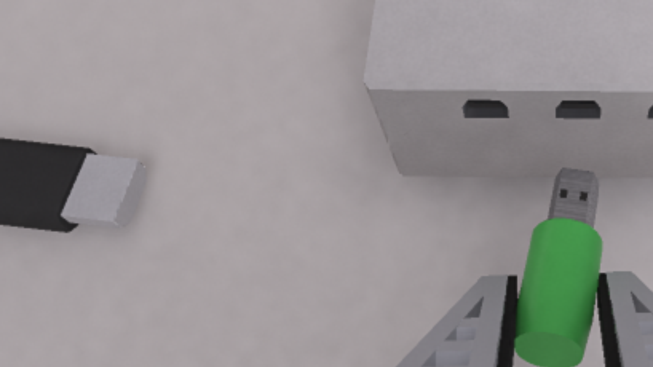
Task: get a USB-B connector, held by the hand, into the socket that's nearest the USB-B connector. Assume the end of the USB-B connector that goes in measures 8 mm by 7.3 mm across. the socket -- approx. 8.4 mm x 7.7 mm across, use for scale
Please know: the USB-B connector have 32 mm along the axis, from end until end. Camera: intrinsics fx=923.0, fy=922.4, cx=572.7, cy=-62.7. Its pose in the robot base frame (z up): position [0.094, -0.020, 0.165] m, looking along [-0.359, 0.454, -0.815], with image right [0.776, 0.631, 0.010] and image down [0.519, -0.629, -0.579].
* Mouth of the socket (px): (578,109)
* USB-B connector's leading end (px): (577,181)
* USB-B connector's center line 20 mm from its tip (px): (560,280)
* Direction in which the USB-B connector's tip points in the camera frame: [0.14, -0.60, 0.79]
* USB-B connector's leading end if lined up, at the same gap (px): (578,172)
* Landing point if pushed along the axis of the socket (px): (577,119)
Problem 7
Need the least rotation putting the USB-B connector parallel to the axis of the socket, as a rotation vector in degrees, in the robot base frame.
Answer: [13, 11, 8]
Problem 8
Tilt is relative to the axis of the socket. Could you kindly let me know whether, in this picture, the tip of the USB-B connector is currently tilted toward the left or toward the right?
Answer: The tip is tilted toward the right.
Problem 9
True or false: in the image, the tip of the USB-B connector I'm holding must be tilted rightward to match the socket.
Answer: False
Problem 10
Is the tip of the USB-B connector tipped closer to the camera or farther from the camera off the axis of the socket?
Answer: Farther
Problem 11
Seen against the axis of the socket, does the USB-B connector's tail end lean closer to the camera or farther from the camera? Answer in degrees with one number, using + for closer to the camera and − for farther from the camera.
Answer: 17
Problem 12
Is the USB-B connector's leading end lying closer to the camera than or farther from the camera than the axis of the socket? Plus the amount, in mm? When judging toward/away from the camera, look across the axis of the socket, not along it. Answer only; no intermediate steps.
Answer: 4.4 mm farther
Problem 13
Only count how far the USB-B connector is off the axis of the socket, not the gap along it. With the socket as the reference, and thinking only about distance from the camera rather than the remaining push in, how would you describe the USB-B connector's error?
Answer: Further from the camera than the target
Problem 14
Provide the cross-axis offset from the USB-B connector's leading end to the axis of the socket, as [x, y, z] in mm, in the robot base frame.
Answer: [0.1, 0.1, 4.4]
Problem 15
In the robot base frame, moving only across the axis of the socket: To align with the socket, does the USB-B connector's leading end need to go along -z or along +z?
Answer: +z
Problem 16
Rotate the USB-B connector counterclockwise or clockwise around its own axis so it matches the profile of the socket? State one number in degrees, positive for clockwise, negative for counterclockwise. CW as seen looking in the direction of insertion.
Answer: 0
